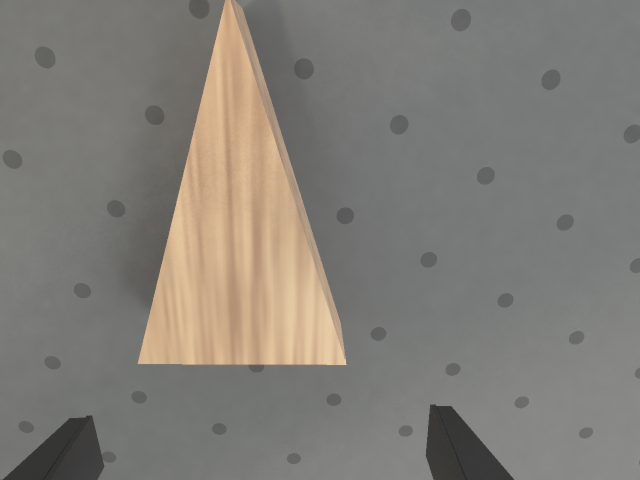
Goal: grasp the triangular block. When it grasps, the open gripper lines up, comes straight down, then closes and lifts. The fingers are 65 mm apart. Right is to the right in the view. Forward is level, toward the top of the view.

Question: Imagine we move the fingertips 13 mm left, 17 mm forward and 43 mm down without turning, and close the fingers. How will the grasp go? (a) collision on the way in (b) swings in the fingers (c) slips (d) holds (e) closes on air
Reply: d
